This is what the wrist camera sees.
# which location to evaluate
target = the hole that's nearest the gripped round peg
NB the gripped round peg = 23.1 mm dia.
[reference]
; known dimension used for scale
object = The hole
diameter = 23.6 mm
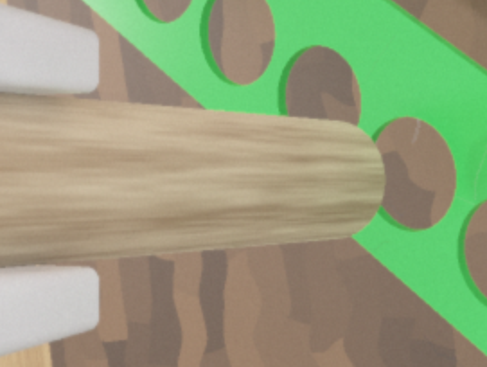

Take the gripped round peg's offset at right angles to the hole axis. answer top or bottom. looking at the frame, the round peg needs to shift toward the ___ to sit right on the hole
bottom
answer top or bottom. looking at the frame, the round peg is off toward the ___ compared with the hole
top
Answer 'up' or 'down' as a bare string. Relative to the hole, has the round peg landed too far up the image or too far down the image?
up
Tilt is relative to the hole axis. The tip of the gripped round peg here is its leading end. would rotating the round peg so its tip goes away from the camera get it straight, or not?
no
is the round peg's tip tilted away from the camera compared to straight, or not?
yes
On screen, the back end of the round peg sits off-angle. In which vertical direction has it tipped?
Up
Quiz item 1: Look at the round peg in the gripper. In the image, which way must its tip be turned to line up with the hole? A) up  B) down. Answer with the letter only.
A
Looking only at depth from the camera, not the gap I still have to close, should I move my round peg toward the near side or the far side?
Toward the near side.
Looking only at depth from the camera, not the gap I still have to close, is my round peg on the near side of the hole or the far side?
It's on the far side.
